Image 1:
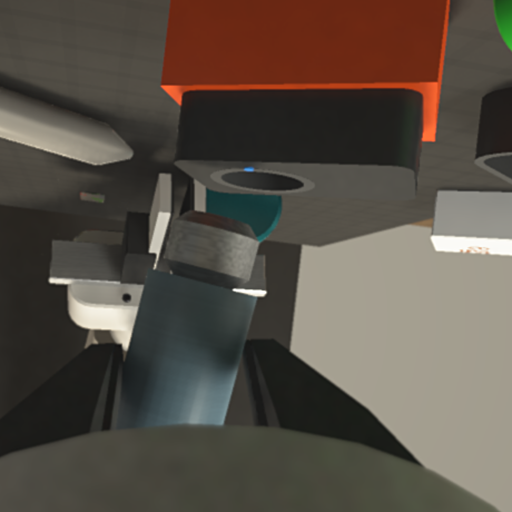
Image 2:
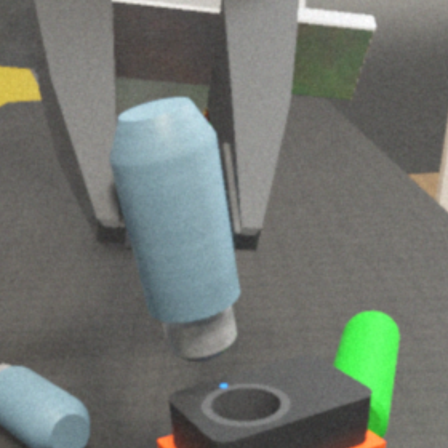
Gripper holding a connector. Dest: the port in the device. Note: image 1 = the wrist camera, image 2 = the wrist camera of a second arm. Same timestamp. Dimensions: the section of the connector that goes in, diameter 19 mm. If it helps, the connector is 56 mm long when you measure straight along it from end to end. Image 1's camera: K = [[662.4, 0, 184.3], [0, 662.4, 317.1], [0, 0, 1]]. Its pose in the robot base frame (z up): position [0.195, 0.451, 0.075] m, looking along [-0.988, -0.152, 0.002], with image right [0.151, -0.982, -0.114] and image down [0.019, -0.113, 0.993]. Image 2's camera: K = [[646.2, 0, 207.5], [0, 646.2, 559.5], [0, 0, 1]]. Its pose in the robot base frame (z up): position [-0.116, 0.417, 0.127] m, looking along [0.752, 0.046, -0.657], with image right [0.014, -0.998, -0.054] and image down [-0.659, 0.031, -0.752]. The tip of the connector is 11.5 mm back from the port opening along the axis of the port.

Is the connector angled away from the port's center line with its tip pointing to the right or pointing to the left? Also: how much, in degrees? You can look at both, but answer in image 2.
8 degrees right
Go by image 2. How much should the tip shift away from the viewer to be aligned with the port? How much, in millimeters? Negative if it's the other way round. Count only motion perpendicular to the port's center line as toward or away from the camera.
-11
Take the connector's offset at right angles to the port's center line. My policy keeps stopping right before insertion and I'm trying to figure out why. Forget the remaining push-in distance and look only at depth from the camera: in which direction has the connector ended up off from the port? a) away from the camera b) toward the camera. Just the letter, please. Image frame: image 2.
a
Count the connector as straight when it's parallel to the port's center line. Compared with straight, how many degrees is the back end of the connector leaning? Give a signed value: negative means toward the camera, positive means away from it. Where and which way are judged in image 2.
-5°
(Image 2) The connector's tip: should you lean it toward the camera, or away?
toward
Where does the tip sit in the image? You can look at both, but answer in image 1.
(219, 218)
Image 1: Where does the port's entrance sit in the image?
(262, 181)
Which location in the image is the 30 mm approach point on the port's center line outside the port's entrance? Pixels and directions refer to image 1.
(247, 310)
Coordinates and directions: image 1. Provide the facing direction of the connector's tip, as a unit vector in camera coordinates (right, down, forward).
[0.25, -0.97, -0.06]
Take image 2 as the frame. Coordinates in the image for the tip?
(203, 349)
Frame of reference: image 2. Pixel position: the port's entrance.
(245, 404)
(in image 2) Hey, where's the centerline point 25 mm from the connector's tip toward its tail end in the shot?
(184, 256)
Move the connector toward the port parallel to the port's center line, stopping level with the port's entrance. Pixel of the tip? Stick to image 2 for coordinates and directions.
(206, 388)
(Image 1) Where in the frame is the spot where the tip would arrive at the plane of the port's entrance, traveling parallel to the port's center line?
(225, 164)
